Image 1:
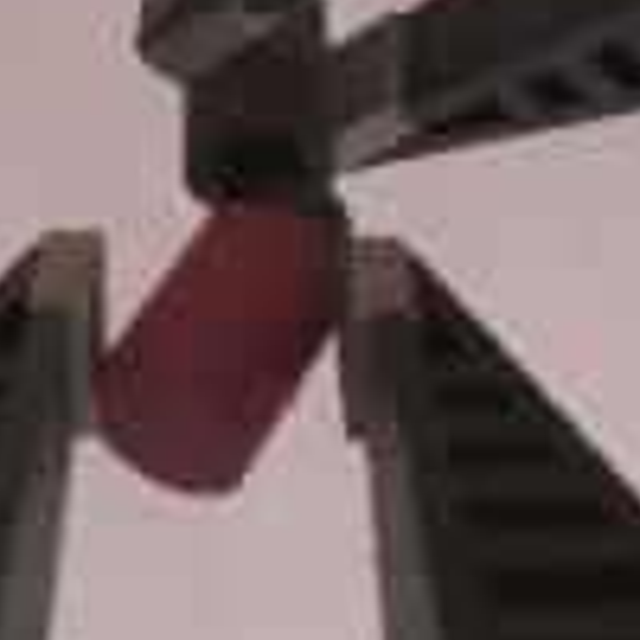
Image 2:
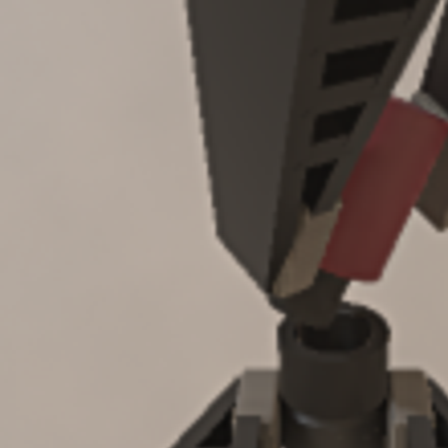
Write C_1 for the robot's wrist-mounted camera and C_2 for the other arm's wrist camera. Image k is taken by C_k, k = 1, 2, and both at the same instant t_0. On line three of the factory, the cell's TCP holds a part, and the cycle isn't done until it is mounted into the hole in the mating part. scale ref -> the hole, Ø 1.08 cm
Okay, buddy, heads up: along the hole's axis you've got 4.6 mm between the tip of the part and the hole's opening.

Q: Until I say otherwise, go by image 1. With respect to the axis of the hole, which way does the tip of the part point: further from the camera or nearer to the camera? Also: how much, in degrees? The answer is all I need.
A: Further, 8°

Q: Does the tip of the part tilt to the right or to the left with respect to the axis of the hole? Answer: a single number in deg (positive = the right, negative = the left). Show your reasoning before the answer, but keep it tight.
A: Tip at [310, 214]
30 mm back along its center line: [174, 417]
If it were straight, that would be at [321, 465]
The difference has a component of 146.3 px to the left
At about 10.99 px/mm, that's 146.3 / 10.99 = 13.3 mm
Its rear end leans asin(13.3 / 30) = 26° that way, so its tip points to the right
Answer: 26
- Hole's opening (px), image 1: [259, 171]
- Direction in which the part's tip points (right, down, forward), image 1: [0.46, -0.66, 0.59]
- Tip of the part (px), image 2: [298, 311]
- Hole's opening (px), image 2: [333, 330]
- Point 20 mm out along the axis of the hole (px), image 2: [333, 203]
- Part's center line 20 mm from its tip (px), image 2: [356, 180]
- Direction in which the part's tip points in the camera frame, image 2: [-0.40, 0.84, 0.37]
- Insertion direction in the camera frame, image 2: [0.01, 0.79, 0.61]
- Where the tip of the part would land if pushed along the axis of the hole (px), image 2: [299, 339]
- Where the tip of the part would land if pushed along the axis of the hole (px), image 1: [309, 180]

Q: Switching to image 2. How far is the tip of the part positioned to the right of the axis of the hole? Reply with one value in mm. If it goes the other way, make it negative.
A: -4.9

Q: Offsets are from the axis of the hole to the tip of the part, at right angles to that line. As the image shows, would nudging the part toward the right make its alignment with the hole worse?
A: No
